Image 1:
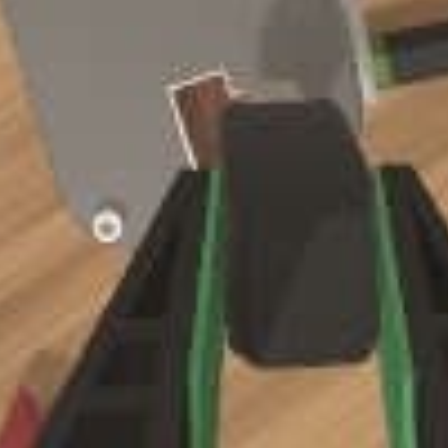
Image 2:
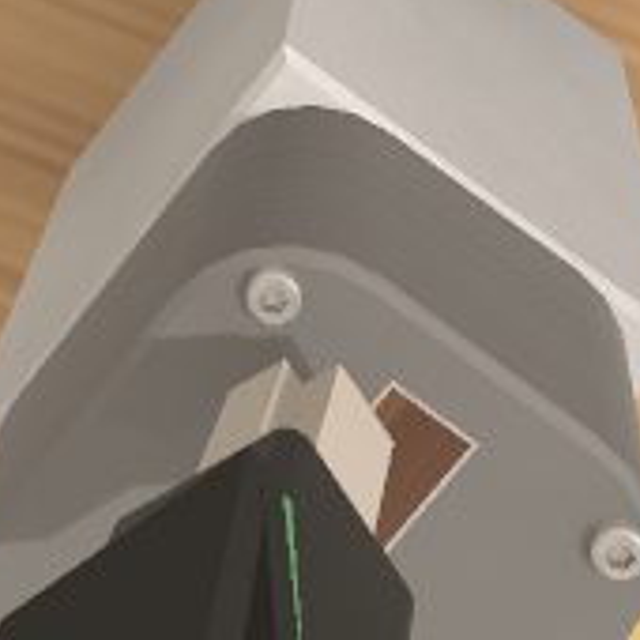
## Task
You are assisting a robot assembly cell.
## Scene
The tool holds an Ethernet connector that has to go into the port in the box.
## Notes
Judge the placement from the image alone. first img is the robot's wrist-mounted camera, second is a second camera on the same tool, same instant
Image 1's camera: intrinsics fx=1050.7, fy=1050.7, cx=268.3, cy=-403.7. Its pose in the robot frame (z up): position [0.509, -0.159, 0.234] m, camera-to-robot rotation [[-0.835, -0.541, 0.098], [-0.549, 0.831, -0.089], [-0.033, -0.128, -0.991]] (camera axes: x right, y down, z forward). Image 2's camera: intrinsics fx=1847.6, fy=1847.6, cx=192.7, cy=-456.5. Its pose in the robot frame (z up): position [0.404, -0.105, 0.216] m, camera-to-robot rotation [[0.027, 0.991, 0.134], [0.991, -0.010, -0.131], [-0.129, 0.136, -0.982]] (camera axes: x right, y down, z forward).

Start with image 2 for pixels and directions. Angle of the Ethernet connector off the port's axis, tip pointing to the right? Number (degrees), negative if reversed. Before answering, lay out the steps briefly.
Tip at [301, 438]
10 mm back along its center line: [276, 519]
If it were straight, that would be at [290, 530]
The difference has a component of 15.1 px to the left
At about 15.14 px/mm, that's 15.1 / 15.14 = 1.0 mm
Its back end leans asin(1.0 / 10) = 6° that way, so its tip points to the right
=> +6
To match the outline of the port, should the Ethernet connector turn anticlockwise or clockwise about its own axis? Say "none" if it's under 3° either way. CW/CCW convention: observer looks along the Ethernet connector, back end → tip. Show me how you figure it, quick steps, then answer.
Across its tip, its midline runs from [266, 386] to [336, 491]
Matched to the port, that would run from [252, 397] to [350, 479]
So it's rolled about 18° clockwise
=> Anticlockwise
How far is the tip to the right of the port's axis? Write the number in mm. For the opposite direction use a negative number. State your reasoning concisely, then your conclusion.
Tip at [301, 438], port at [383, 473]
Gap along the axis ≈ 4.8 mm
Pushed straight in, it lands at [306, 398]
Its miss has a component of 83.1 px to the left
Scale that way ≈ 13.58 px/mm
Offset = 83.1 / 13.58 = 6.1 mm
=> -6.1
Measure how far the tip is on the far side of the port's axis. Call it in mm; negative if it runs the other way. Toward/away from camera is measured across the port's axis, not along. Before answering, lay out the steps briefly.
Image 2: tip at [301, 438], port at [383, 473]
Image 1: tip at [270, 129], port at [212, 127]
Let g be the gap along the axis, d the offset away from image 2's camera, and s the offset to the right in image 2
s ≈ -6.1 mm
In image 2 it looks -1.7 mm out along the axis: 0.57 g + 0.82 d + 0.03 s = -1.7
In image 1 it looks 7.3 mm across the axis (right is positive): -0.91 d - 0.42 s = 7.3
Solving: g = 4.8 mm, d = -5.2 mm
=> -5.2
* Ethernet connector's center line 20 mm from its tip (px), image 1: [285, 191]
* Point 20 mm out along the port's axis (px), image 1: [196, 194]
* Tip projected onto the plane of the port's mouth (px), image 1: [272, 115]
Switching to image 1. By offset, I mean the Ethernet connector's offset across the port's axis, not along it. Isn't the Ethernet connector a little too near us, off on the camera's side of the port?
Yes
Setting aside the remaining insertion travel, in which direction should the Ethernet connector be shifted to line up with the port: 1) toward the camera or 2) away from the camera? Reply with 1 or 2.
2
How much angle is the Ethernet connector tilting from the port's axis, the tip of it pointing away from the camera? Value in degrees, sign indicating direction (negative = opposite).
+3
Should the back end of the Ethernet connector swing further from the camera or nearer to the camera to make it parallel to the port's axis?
Further
